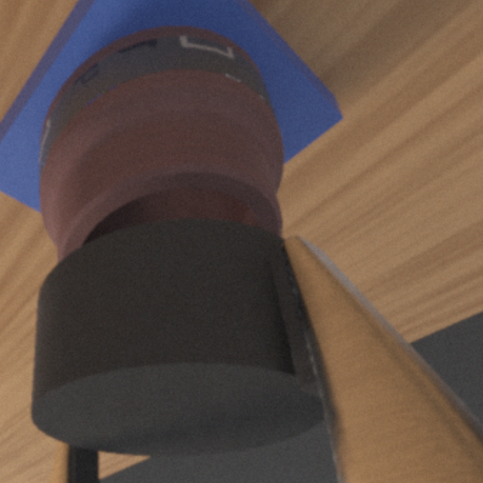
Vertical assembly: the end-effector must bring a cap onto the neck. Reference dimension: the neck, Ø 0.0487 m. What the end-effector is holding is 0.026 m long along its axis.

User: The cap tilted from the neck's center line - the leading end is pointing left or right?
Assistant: right
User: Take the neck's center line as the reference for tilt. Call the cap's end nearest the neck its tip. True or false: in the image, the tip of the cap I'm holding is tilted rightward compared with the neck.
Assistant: True
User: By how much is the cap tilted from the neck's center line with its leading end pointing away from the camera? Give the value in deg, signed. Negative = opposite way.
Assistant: -5
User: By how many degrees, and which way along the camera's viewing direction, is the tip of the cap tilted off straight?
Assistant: 5° toward the camera
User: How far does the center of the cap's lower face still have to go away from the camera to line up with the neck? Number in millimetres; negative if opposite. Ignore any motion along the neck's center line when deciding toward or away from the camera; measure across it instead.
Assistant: 1
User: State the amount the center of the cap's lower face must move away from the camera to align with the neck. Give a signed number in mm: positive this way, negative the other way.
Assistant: 1
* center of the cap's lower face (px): x=165, y=307
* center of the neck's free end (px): x=165, y=261
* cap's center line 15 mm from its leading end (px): x=168, y=372
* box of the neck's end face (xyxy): [61, 172, 278, 322]
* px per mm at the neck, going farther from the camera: 3.0
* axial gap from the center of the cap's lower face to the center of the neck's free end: 13 mm
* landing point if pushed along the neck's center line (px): x=158, y=258
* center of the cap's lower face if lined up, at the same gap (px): x=172, y=309
